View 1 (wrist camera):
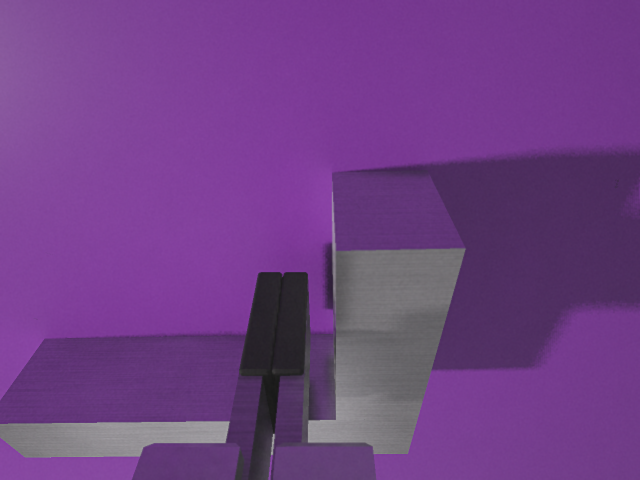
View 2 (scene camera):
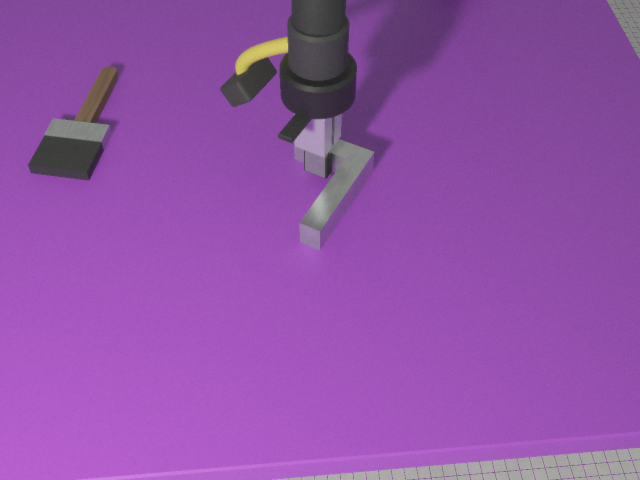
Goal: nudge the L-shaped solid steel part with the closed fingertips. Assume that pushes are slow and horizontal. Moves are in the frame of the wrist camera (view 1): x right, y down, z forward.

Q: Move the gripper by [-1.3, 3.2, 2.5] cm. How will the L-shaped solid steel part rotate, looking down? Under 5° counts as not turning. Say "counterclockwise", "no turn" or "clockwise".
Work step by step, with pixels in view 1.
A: The push goes from [286, 306] to [253, 386].
In view 1, it goes mostly down.
The center of mass is at [262, 368]. Projected to the push's height, it's at [264, 355].
The push's line passes through the center of mass.
Pushing down, through the center of mass, slides it with almost no turn.
Answer: no turn
